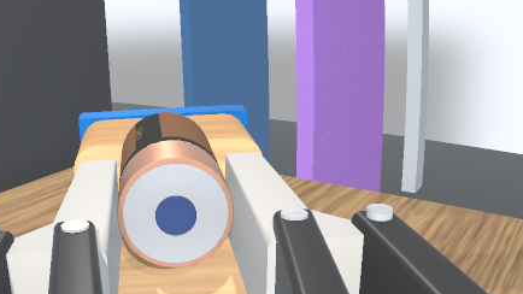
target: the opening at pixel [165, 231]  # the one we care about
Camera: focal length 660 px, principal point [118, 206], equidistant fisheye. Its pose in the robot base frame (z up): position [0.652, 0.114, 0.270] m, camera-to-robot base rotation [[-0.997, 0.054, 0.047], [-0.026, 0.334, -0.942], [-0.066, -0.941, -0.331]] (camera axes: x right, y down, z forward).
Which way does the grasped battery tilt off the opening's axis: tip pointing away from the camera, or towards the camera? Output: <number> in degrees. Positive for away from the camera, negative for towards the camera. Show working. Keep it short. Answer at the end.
If it were straight, the grasped battery would be seen about 15° from end-on
It's seen about 15° from end-on
Its back end leans 15 - 15 = 0°
So: 0

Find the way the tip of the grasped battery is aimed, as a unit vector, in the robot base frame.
[0.00, -1.00, 0.00]

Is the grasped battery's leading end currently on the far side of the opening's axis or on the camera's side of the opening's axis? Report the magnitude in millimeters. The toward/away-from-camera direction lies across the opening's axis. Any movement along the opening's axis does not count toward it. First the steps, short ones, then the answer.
Tip at [166, 155], opening at [165, 231]
Gap along the axis ≈ 1.3 mm
Pushed straight in, it lands at [165, 154]
Its miss has a component of 76.1 px towards the camera
Scale that way ≈ 3.16 px/mm
Offset = 76.1 / 3.16 = 24.1 mm
So: 24.1 mm to the camera's side

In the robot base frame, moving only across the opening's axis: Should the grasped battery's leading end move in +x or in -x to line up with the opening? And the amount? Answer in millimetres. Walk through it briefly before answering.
Move right ≈ -3.2 mm, along [-1.00, 0.00, 0.08]
Move away from the camera ≈ 24.1 mm, along [-0.08, 0.00, -1.00]
x: -3.2 × -1.0 + 24.1 × -0.08 = 1.3 mm
So: 1.3 mm +x

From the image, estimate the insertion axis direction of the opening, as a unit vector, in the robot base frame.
[0.00, -1.00, 0.00]

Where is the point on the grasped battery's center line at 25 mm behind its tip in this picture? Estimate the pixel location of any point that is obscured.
[170, 180]

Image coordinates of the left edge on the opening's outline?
[121, 236]

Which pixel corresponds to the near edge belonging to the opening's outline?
[159, 188]

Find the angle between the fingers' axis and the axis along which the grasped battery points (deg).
0

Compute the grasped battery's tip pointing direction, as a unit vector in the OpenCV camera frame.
[0.03, -0.33, 0.94]

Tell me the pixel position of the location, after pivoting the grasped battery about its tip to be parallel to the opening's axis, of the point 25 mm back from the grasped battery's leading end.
[170, 180]
